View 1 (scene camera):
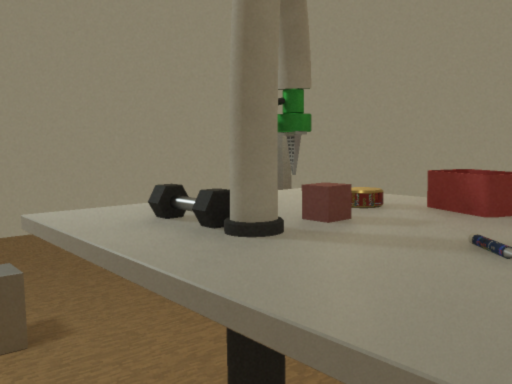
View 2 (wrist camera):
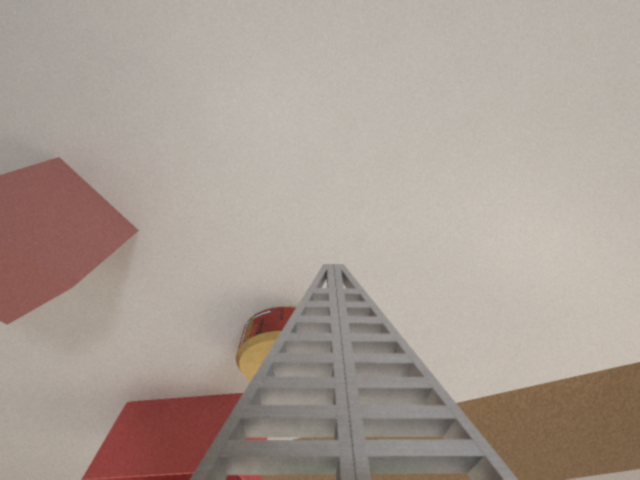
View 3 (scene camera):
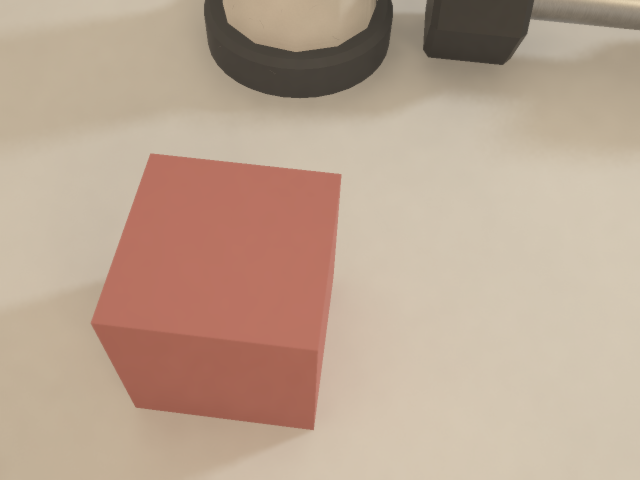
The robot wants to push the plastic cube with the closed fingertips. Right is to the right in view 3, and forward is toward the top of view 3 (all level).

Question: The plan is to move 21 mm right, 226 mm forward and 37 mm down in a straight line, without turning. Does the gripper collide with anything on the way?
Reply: No.
